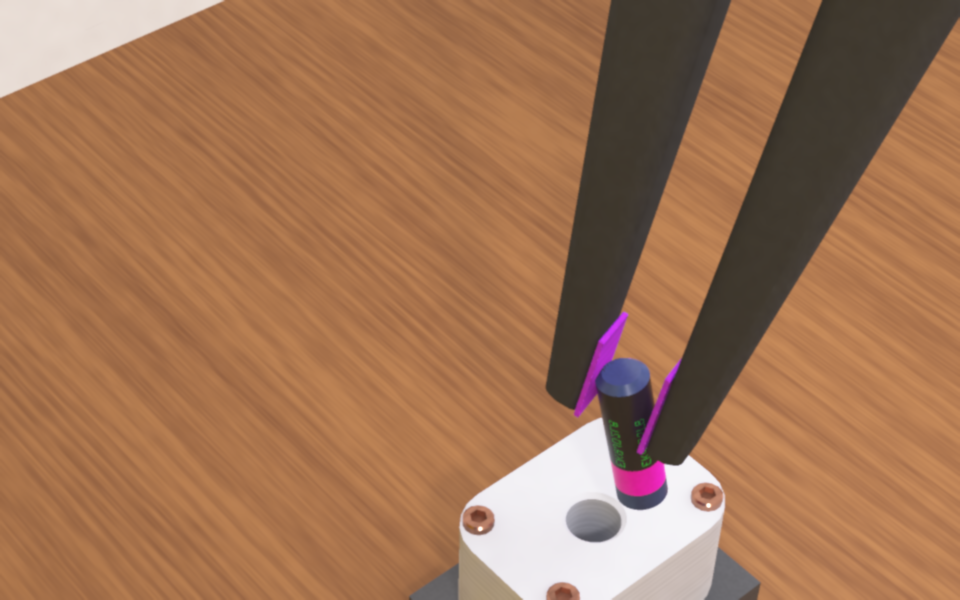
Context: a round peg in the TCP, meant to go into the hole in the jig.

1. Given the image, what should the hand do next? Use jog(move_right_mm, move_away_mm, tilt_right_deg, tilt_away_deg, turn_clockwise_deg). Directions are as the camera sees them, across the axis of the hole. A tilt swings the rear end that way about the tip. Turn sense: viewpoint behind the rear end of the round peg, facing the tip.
jog(-8.9, 3.7, 11, -1, 0)

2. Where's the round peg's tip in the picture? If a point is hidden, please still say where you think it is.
(643, 495)

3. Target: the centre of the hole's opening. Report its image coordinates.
(593, 517)

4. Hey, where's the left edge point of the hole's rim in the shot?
(565, 513)

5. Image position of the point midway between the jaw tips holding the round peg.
(618, 420)

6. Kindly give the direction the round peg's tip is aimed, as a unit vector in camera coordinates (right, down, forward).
[0.18, 0.74, 0.65]

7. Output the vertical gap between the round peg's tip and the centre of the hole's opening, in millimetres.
12.5

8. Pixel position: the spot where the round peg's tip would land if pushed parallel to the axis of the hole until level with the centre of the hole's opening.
(637, 537)

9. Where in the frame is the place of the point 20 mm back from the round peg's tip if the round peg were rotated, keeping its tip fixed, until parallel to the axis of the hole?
(652, 423)

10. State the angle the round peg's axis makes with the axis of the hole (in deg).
11
